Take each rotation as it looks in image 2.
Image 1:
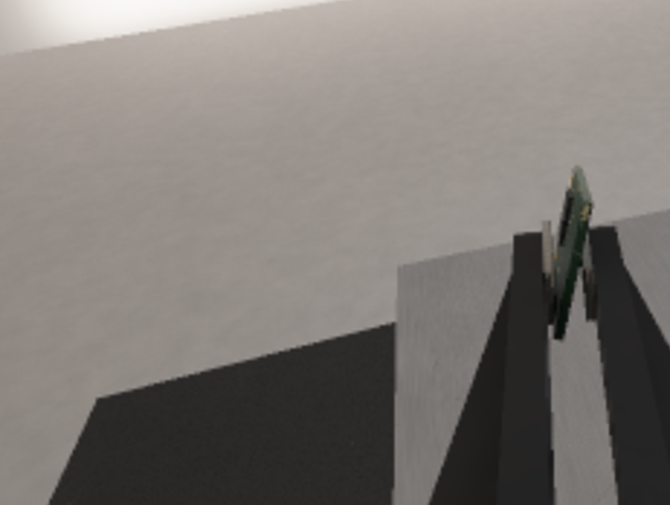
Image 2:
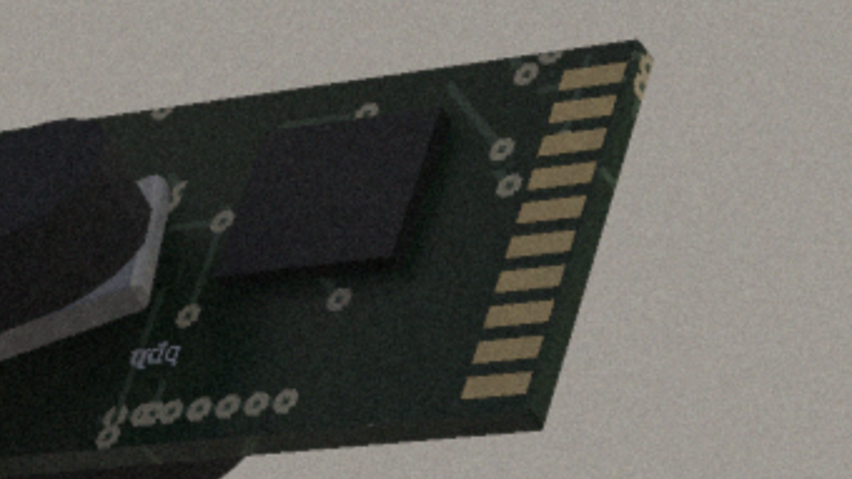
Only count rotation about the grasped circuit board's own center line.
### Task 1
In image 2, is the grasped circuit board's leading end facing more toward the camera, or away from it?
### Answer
toward
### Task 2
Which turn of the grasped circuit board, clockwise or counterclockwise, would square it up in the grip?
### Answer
clockwise
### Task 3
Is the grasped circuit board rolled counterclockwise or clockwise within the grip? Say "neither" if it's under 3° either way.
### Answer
counterclockwise
